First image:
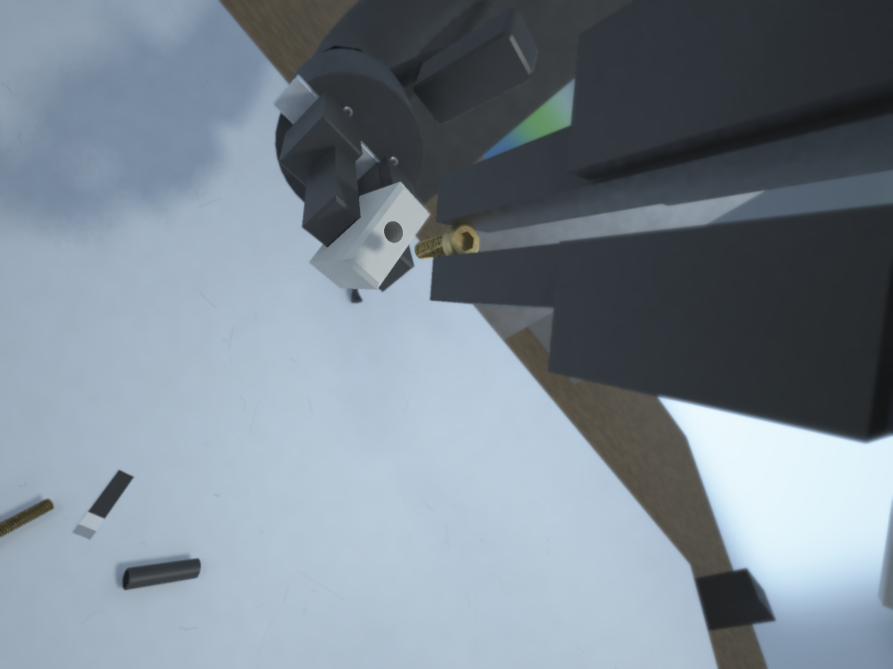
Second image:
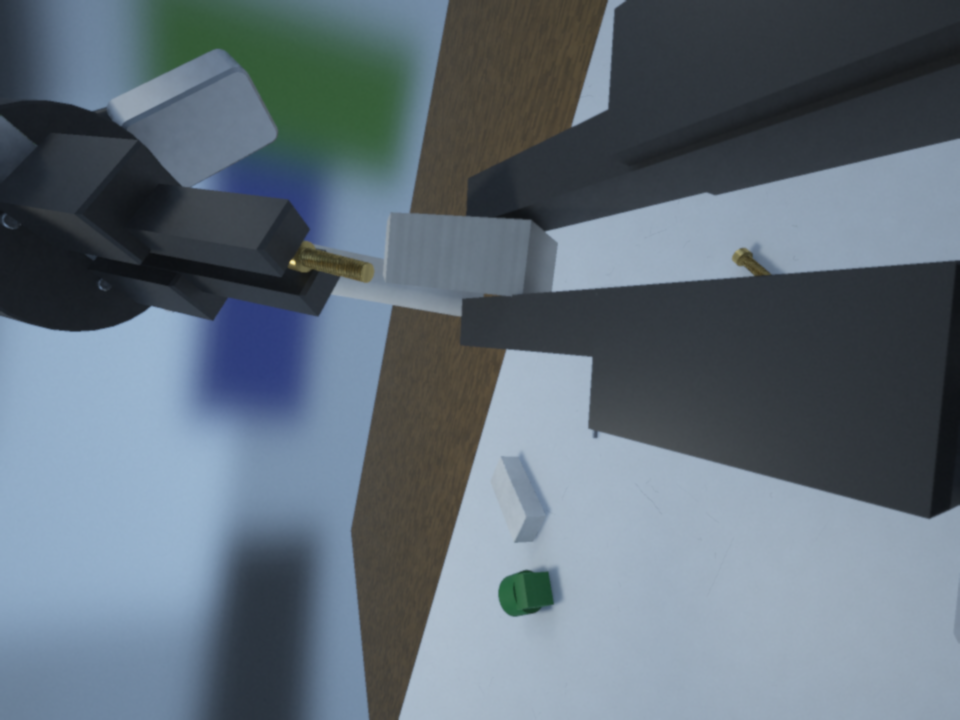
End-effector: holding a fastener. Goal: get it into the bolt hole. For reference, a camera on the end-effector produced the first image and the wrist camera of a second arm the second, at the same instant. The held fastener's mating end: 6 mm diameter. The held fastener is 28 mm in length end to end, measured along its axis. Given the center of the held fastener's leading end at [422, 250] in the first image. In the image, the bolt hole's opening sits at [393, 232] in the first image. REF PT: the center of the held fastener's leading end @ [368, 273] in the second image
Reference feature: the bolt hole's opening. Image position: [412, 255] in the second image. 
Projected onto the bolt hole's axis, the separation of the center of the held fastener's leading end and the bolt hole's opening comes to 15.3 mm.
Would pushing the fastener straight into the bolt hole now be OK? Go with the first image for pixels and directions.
No. Tilt the fastener's back end 3° toward the bottom of the picture and 8° to the far side, pivoting on its tip. Move the fastener 7.1 mm toward the top of the picture and 0.7 mm to the near side. Then push it straight in.
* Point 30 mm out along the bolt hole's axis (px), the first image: [444, 223]
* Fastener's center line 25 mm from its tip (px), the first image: [460, 242]
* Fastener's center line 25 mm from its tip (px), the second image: [300, 255]
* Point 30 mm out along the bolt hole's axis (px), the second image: [316, 246]
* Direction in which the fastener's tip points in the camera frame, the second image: [0.90, 0.28, -0.34]
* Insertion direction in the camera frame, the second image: [0.94, 0.14, -0.30]
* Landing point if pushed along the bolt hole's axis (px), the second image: [417, 278]
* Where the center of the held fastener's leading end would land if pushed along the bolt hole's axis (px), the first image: [398, 252]
